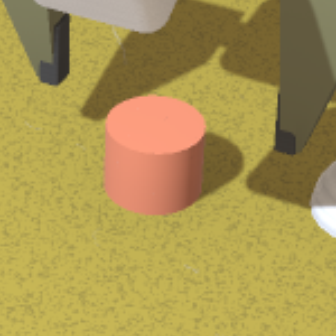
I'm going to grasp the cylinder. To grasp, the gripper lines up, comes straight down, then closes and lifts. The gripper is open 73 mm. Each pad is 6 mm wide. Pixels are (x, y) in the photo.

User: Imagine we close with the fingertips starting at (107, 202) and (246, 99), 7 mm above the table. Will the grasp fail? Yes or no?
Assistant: No
